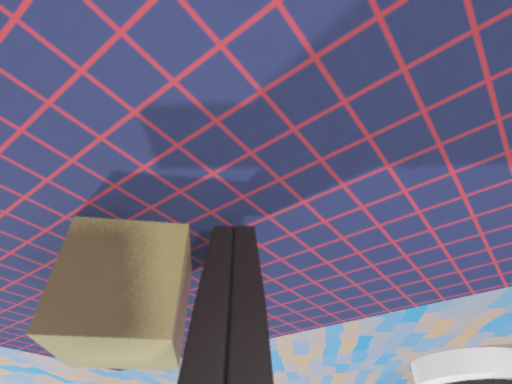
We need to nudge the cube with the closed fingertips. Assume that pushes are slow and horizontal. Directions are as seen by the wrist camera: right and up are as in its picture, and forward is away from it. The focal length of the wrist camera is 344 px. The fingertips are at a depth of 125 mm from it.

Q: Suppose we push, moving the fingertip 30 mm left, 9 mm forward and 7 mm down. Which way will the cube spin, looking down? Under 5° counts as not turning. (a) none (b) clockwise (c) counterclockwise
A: c

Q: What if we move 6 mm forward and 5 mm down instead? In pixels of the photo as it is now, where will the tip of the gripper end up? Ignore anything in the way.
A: (235, 242)

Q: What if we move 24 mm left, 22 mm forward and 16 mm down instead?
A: (182, 264)

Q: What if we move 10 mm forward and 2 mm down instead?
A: (236, 233)

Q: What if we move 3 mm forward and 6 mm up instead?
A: (235, 216)

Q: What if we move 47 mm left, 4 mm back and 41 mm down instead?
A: (100, 351)
